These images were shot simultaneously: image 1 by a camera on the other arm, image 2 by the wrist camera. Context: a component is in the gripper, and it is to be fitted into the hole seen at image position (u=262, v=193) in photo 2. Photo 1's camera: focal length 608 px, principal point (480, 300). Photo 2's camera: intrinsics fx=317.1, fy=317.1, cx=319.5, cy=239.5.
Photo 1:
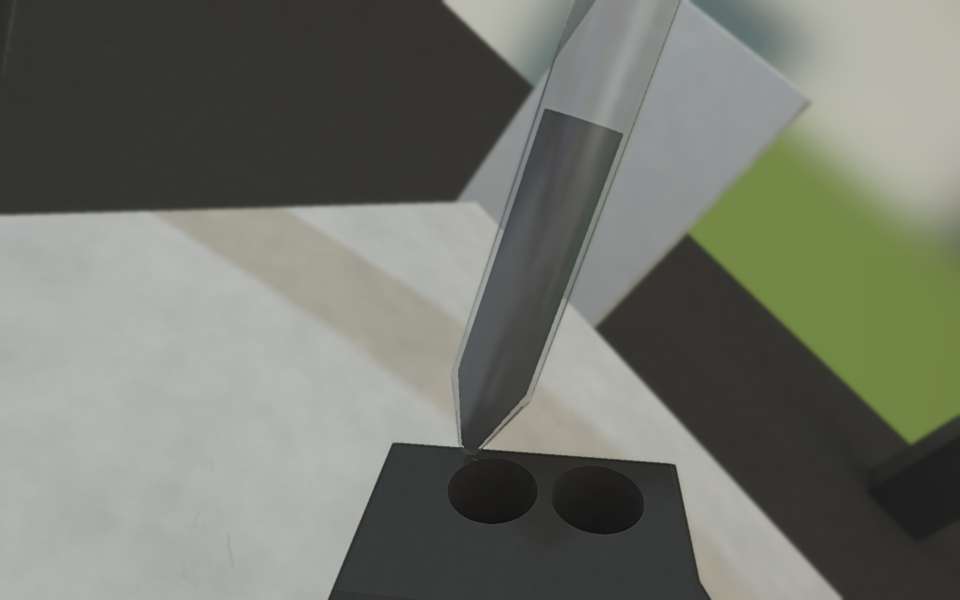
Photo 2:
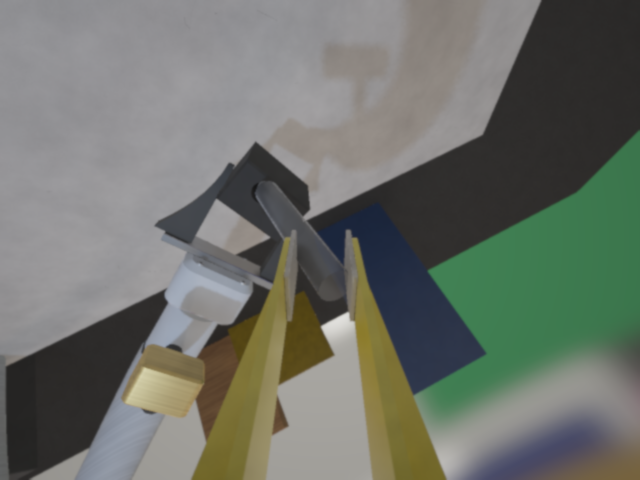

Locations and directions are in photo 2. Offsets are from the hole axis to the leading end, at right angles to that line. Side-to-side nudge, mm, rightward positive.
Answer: 2 mm
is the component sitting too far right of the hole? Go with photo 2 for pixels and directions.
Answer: no
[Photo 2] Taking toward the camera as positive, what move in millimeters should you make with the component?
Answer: -7 mm
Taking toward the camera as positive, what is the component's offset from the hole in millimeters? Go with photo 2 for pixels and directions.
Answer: 7 mm
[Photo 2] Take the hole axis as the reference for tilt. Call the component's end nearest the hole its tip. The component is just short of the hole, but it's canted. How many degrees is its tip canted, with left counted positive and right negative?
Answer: +20.8°
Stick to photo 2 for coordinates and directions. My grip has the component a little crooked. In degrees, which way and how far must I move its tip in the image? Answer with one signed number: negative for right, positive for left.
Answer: -20.8°
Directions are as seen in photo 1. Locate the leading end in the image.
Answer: (468, 449)
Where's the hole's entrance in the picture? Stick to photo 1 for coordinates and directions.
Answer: (492, 488)
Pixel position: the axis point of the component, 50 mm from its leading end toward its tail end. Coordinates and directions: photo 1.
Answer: (561, 186)
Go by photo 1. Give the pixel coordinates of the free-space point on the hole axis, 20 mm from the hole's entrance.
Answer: (490, 395)
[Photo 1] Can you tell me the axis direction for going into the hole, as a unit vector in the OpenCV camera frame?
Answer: [0.03, 0.89, 0.45]
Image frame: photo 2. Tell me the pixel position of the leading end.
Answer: (261, 184)
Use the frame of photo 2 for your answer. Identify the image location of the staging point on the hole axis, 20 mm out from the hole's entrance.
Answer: (259, 205)
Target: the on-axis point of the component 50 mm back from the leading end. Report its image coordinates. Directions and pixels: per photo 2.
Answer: (286, 219)
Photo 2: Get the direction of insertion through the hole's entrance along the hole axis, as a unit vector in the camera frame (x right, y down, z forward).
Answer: [-0.07, -0.50, 0.86]
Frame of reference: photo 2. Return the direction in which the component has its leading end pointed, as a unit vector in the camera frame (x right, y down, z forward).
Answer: [-0.41, -0.51, 0.75]
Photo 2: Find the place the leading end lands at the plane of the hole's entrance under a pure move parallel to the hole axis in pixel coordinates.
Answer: (262, 182)
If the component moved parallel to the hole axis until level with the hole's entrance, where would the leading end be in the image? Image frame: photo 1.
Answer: (469, 464)
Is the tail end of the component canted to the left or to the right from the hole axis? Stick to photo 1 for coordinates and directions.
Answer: right
